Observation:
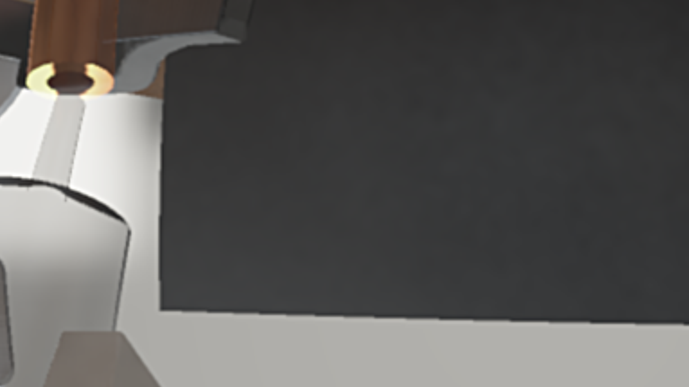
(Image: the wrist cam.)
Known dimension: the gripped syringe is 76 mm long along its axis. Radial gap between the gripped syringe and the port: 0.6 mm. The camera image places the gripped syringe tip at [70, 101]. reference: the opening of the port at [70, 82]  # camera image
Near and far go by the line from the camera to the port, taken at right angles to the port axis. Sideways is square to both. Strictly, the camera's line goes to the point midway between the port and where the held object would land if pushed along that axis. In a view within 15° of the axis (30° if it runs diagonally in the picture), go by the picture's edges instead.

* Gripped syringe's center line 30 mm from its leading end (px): [18, 341]
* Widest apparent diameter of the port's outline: 49 px
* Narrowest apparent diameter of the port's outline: 22 px
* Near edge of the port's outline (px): [71, 71]
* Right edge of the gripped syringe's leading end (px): [85, 104]
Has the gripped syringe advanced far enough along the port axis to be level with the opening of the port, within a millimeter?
Yes
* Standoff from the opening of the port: 0.6 mm
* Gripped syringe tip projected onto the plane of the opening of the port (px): [71, 97]
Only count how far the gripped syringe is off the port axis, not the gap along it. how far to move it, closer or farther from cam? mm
closer, 4.1 mm
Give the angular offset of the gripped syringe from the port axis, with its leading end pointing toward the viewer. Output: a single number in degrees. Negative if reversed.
-5
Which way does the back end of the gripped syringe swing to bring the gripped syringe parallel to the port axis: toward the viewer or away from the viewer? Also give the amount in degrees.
Away, 5 degrees
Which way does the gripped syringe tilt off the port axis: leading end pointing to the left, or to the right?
Right
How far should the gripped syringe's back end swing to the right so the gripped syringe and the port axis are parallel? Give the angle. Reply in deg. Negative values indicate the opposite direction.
12
